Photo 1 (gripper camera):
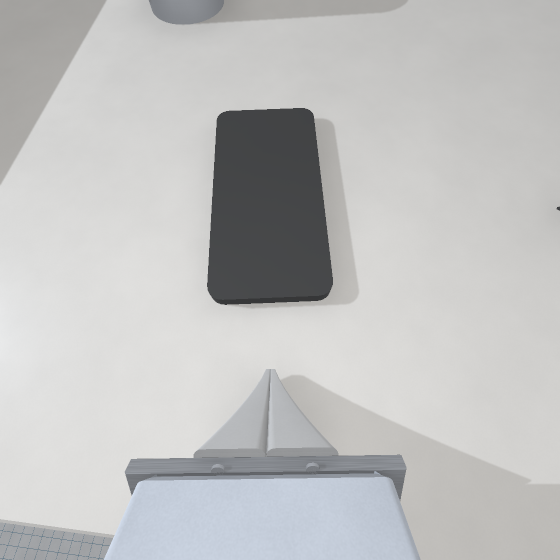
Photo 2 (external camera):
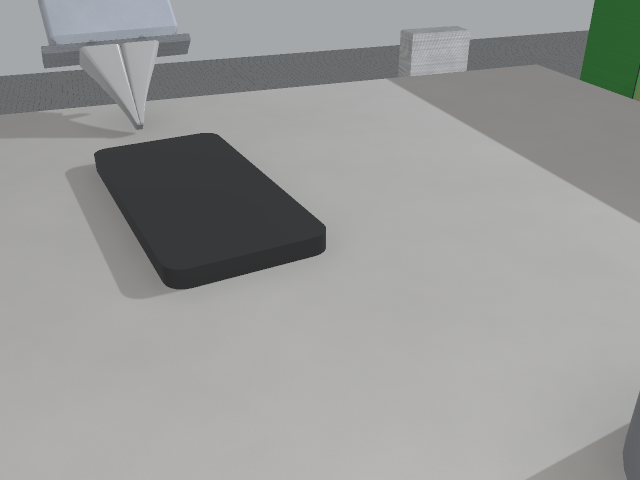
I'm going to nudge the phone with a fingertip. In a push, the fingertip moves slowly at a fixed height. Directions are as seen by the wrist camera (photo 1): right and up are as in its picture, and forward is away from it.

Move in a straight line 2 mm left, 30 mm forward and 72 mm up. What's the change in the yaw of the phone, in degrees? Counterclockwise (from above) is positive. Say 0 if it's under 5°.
0

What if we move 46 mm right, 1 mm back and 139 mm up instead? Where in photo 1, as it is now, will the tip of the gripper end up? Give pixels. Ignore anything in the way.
(352, 127)

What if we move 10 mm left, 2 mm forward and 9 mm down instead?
(253, 389)

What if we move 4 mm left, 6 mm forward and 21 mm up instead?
(263, 335)
